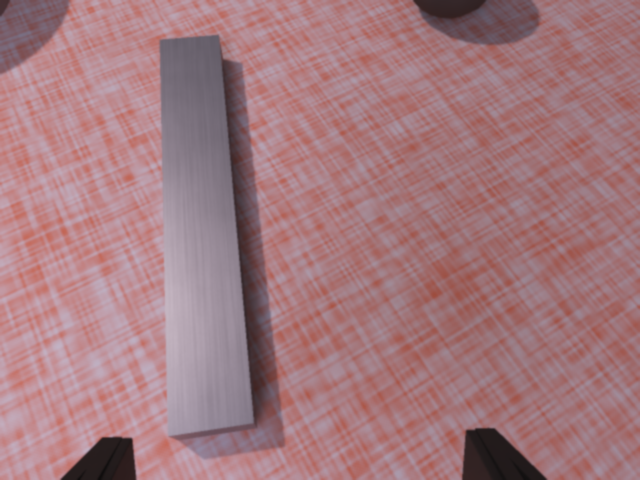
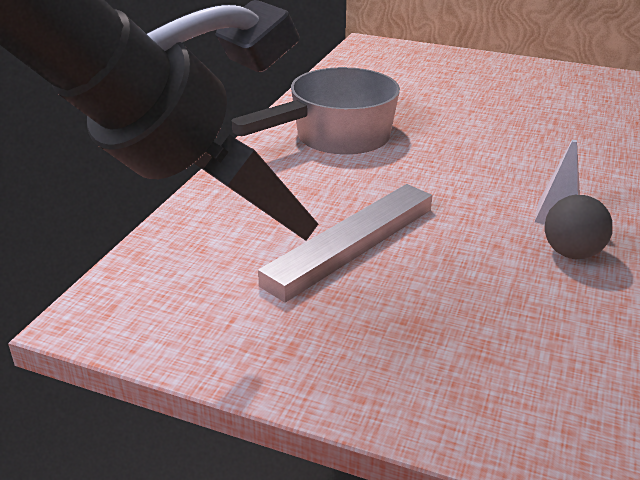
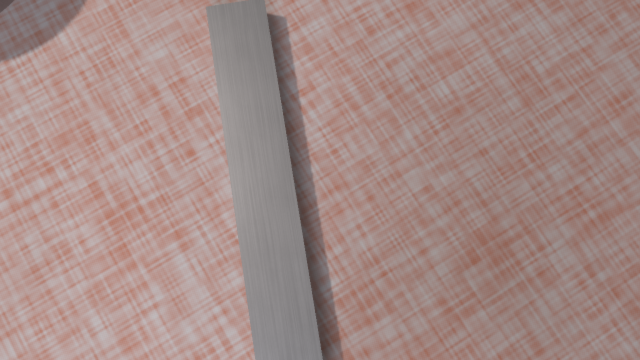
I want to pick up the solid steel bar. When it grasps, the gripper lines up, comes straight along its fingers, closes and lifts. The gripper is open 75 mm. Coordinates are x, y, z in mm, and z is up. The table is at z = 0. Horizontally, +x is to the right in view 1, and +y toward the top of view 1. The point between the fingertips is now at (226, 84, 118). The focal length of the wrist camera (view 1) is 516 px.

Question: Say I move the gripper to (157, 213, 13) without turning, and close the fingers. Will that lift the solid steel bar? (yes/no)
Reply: yes

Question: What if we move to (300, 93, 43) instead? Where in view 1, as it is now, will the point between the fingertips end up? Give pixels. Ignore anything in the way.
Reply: (500, 447)

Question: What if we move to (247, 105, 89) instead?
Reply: (371, 390)

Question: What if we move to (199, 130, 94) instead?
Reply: (217, 305)

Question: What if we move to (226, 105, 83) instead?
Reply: (302, 394)
